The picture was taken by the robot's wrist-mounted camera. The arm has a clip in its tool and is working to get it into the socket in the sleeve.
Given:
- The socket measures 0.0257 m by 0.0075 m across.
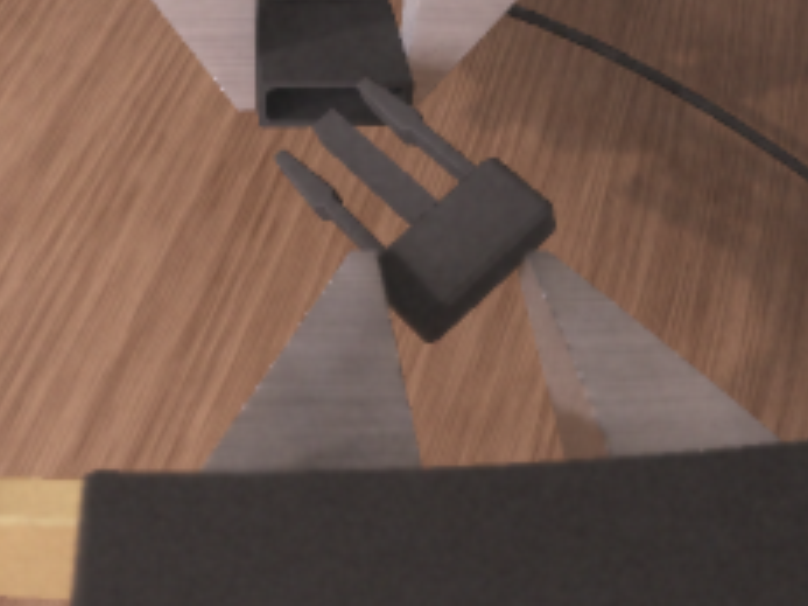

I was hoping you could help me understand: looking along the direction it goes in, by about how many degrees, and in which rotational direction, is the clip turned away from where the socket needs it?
26° counterclockwise
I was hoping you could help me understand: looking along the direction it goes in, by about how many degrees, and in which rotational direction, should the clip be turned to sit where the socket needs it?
26° clockwise
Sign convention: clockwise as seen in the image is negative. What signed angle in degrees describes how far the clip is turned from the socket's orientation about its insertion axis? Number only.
26
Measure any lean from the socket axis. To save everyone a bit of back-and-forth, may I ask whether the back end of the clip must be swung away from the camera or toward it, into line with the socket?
Toward
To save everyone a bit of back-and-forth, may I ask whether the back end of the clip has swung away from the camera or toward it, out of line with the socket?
Away
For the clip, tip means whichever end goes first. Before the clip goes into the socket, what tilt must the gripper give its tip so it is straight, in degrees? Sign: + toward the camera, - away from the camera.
-8°
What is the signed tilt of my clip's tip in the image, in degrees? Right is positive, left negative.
-31°
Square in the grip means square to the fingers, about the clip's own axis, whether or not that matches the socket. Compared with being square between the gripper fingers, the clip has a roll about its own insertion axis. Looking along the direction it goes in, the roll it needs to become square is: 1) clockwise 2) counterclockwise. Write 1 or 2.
1
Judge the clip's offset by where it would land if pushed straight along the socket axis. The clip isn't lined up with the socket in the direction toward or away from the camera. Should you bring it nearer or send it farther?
Farther
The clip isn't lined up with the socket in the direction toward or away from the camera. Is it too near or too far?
Too near
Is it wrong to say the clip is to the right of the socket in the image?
Yes
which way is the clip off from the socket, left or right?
left
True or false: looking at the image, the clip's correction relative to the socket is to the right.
True
